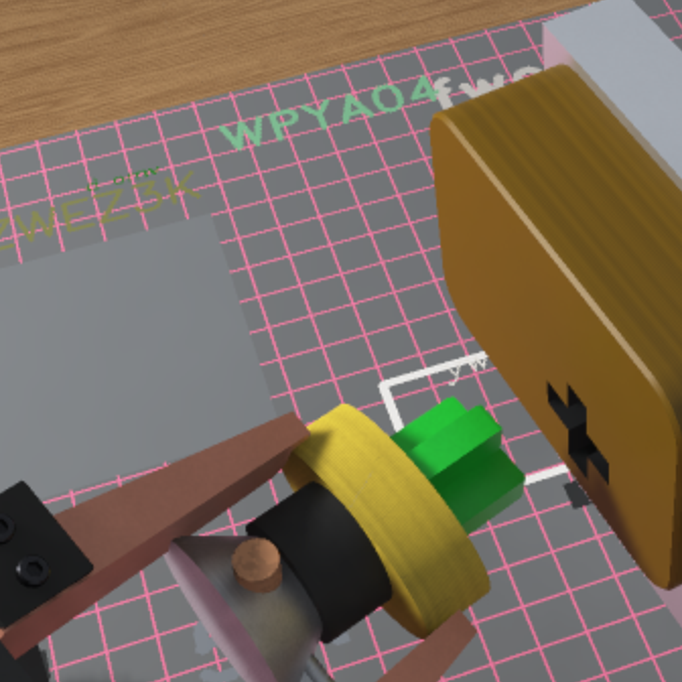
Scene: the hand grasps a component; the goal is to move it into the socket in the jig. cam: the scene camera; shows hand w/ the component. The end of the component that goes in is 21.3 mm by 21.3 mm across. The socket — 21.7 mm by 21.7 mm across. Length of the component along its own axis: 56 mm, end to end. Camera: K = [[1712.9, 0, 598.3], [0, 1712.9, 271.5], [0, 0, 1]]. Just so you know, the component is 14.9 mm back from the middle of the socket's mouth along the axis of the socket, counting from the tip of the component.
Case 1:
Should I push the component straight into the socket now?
Not yet. Swing the component's tail end 8.8° up in the image and 5.1° farther from the camera, pivoting on its tip. Twist it 9.7° counterclockwise, as seen from its tail end. Move the component 5 mm down in the image and 3 mm closer to the camera. Then push it straight in.
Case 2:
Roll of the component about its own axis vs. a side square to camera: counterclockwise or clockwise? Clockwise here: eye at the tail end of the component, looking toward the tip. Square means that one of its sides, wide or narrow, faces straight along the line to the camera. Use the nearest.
counterclockwise
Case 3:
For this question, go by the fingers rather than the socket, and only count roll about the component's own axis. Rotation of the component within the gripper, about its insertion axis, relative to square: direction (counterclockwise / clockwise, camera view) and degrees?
counterclockwise, 15.8°
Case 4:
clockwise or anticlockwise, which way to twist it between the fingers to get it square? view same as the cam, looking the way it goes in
clockwise
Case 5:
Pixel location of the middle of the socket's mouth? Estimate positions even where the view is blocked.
[577, 432]
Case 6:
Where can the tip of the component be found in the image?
[489, 444]
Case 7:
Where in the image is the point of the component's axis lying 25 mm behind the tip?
[376, 522]
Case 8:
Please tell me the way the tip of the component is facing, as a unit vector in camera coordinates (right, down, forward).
[0.75, -0.50, 0.43]
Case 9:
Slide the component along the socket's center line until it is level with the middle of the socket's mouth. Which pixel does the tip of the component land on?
[560, 409]
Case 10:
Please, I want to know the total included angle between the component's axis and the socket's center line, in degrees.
10.2
